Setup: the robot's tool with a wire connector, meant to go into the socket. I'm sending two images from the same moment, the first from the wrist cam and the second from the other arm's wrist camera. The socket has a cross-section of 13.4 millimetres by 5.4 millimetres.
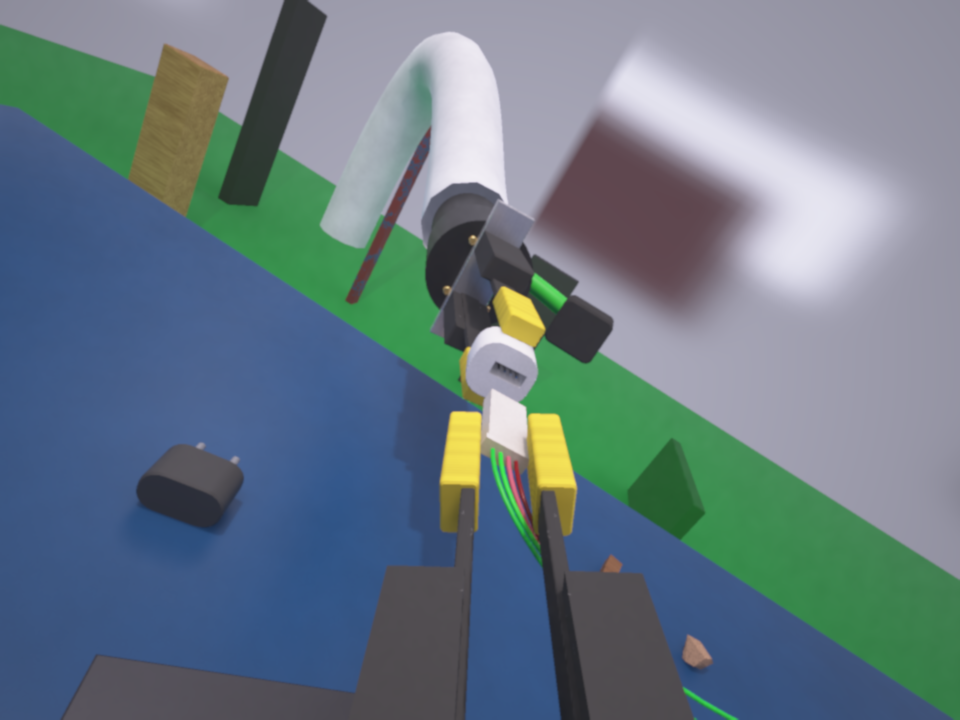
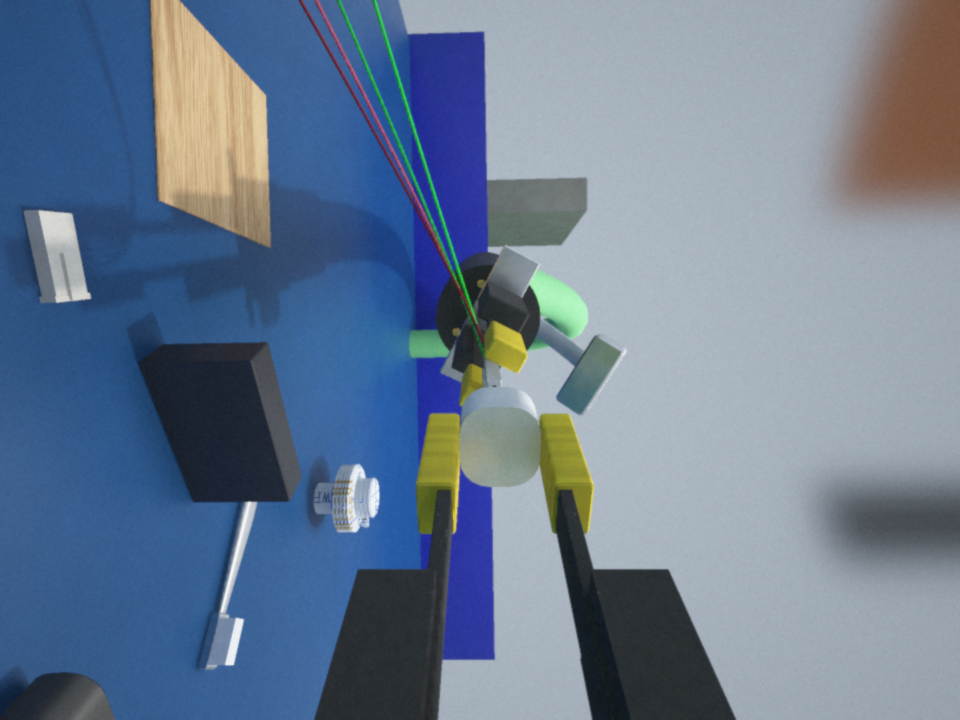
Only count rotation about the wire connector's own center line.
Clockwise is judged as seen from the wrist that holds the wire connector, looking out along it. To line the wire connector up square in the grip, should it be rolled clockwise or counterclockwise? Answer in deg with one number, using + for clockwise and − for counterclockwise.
-30

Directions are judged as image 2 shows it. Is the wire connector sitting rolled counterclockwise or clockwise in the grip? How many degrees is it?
Counterclockwise, 30°

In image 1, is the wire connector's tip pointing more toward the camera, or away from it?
Away
